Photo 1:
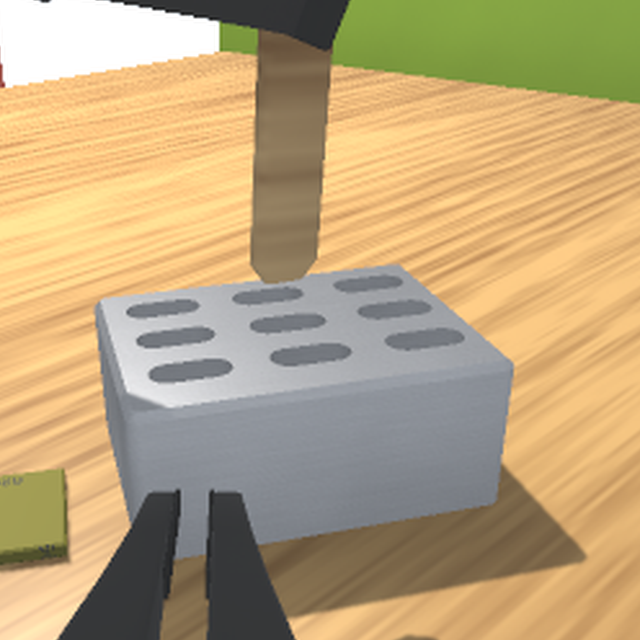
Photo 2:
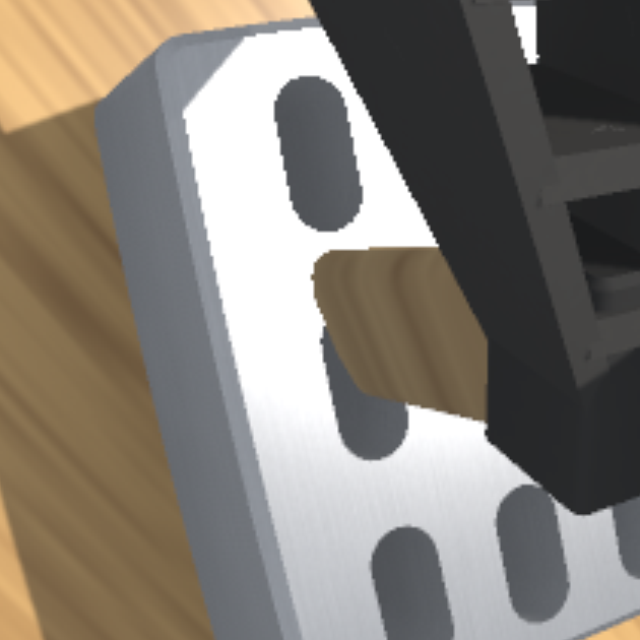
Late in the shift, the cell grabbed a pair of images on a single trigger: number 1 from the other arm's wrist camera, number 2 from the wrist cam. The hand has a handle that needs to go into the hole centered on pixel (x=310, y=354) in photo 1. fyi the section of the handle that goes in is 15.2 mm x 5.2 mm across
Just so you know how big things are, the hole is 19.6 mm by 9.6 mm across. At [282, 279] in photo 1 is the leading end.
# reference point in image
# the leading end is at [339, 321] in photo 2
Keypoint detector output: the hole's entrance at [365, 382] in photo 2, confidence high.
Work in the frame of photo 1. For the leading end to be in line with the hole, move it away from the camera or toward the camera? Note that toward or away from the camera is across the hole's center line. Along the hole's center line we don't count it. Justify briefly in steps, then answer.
Photo 1: leading end at [282, 279], hole at [310, 354]
Photo 2: leading end at [339, 321], hole at [365, 382]
Let g be the gap along the axis, d the offset away from photo 1's camera, and s the offset to the right in photo 1
s ≈ -6.2 mm
In photo 1 it looks 15.4 mm out along the axis: 0.9 g + 0.44 d + 0.01 s = 15.4
In photo 2 it looks -3.1 mm out along the axis: 0.41 g + 0.91 d + 0.02 s = -3.1
Solving: g = 24.1 mm, d = -14.1 mm
Answer: away

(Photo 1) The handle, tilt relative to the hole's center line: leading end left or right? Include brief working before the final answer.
Leading end at [282, 279]
30 mm back along its center line: [290, 131]
If it were straight, that would be at [282, 131]
The difference has a component of 8.4 px right
At about 5.24 px/mm, that's 8.4 / 5.24 = 1.6 mm
Its back end leans asin(1.6 / 30) = 3° that way, so its leading end points left
Answer: left

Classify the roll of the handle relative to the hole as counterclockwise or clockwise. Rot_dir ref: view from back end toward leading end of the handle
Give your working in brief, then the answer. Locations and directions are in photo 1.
Across its leading end, its midline runs from [263, 282] to [301, 276]
Matched to the hole, that would run from [261, 280] to [303, 278]
So it's rolled about 13° counterclockwise
Answer: counterclockwise

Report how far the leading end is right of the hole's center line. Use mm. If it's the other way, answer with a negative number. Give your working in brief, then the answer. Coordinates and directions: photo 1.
Leading end at [282, 279], hole at [310, 354]
Gap along the axis ≈ 24.2 mm
Pushed straight in, it lands at [283, 382]
Its miss has a component of 27.5 px left
Scale that way ≈ 4.43 px/mm
Offset = 27.5 / 4.43 = 6.2 mm
Answer: -6.2
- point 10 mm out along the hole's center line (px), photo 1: [311, 314]
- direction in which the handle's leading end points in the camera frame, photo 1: [-0.02, 0.88, 0.47]
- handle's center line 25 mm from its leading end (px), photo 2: [464, 335]
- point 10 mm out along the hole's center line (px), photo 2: [401, 385]
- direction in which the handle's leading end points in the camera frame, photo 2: [-0.54, -0.15, 0.83]
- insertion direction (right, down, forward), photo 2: [-0.53, -0.09, 0.84]
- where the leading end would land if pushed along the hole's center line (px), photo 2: [259, 323]
